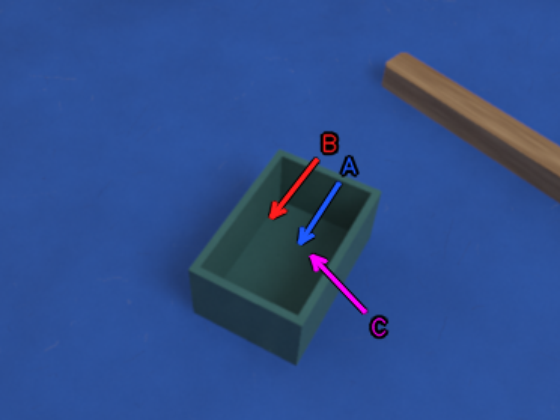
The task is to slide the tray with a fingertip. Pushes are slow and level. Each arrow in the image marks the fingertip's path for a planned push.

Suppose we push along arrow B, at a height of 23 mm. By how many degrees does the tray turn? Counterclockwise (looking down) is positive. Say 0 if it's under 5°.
24
